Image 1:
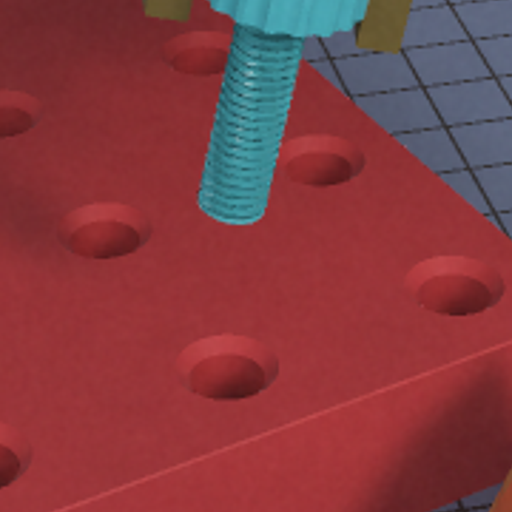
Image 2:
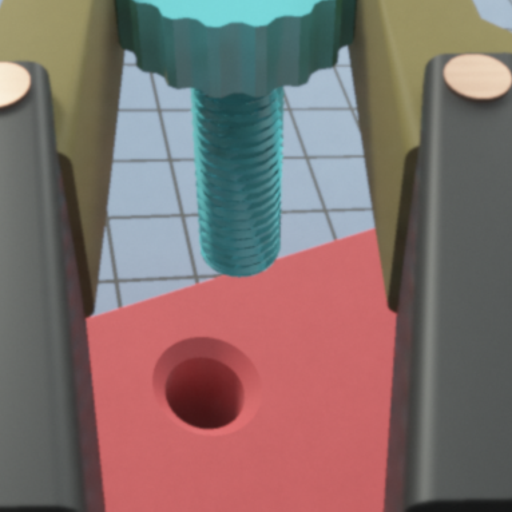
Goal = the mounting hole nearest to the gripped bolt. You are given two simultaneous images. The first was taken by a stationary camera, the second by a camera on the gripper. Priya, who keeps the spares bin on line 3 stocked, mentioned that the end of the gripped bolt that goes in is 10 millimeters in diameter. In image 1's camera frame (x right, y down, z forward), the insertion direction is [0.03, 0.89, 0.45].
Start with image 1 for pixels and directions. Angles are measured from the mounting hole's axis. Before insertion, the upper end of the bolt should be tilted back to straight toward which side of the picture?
Left
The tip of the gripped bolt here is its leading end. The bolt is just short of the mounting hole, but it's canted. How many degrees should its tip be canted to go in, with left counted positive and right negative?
-12°
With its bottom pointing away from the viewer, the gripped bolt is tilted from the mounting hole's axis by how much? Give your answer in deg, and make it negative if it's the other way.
-1
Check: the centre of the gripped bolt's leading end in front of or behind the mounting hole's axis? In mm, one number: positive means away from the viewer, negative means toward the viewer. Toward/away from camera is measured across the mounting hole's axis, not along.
-0.3
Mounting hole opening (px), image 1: (226, 366)
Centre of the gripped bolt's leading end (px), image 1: (230, 205)
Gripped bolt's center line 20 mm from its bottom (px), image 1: (257, 85)
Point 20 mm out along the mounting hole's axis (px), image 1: (224, 253)
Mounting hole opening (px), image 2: (207, 384)
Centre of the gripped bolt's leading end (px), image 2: (240, 247)
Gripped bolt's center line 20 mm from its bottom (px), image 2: (237, 126)
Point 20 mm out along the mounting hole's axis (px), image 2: (234, 292)
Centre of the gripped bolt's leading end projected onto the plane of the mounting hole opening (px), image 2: (200, 381)
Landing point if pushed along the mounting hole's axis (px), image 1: (233, 367)
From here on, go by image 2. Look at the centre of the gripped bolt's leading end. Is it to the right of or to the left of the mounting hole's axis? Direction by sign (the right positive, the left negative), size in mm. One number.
-1.0
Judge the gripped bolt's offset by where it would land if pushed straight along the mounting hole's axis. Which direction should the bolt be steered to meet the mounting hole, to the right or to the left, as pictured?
It should be steered to the right.
